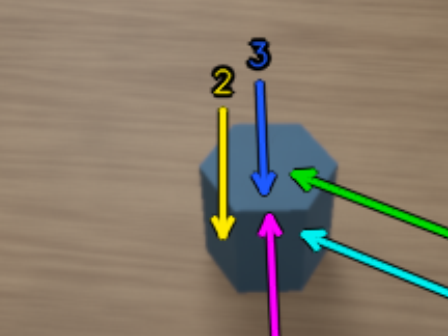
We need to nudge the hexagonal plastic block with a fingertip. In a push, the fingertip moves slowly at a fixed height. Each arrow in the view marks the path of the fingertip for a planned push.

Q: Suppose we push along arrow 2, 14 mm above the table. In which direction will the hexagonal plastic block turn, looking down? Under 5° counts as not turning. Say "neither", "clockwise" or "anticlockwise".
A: anticlockwise

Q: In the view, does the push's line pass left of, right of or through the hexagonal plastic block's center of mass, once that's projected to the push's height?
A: Left of it

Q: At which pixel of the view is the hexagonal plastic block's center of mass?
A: (268, 209)

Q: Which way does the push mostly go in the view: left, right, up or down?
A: down

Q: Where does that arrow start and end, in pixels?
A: From (222, 109) to (222, 235)
